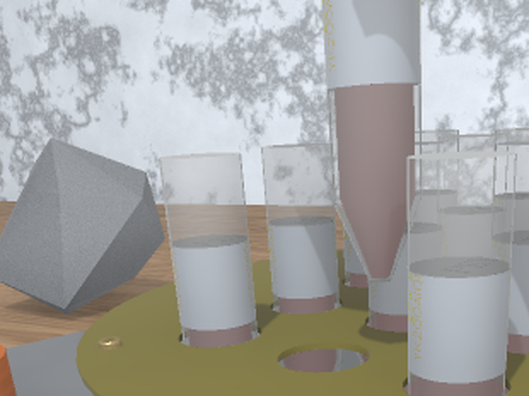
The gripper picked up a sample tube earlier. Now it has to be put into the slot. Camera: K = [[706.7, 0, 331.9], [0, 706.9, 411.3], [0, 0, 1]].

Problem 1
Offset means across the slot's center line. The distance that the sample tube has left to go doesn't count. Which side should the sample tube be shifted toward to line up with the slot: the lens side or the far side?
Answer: the lens side
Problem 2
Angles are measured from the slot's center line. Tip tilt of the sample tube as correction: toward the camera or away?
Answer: As correction, the tip should be tilted 2° away from the camera.
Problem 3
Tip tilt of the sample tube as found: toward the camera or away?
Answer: As found, the tip is tilted 2° toward the camera.
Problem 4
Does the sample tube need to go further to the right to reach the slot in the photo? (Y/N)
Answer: N
